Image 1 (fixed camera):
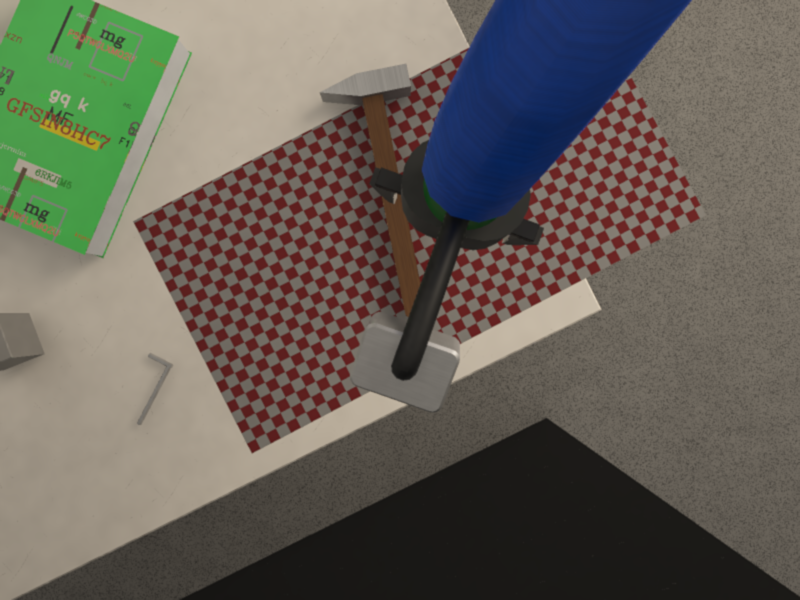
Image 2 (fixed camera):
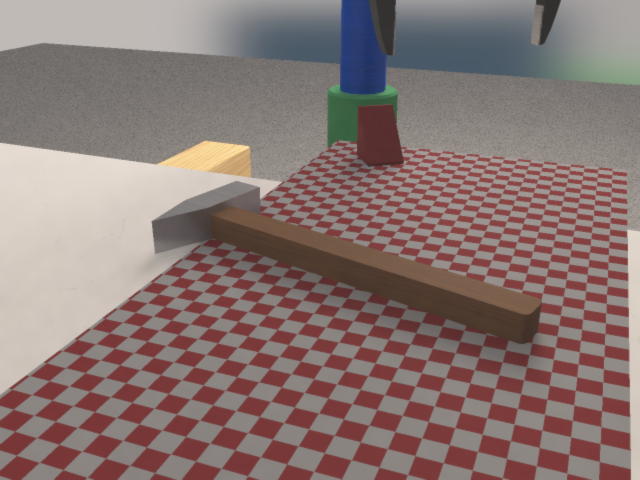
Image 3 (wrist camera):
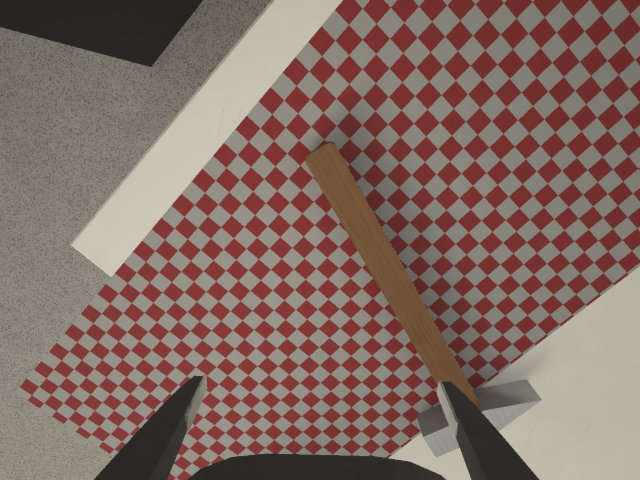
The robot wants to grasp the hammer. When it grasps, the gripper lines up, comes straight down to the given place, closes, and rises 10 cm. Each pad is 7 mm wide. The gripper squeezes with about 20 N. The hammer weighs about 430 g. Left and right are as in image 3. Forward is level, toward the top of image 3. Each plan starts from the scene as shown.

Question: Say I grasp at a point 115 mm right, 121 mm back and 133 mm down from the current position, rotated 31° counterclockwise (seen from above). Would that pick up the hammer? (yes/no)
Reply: yes

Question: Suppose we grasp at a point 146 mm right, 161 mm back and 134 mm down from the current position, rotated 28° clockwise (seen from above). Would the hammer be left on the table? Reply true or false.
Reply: true

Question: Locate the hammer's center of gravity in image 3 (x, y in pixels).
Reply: (459, 401)

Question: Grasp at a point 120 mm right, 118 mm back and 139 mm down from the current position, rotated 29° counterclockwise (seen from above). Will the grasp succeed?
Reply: Yes

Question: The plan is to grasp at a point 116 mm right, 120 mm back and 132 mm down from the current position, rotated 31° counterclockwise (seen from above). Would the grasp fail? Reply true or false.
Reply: false

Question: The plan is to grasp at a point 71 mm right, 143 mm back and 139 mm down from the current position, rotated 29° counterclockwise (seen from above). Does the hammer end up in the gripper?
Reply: No.

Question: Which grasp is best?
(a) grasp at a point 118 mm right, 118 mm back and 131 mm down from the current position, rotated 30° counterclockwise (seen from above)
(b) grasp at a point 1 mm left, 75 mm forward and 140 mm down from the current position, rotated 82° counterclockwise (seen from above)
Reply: (a)
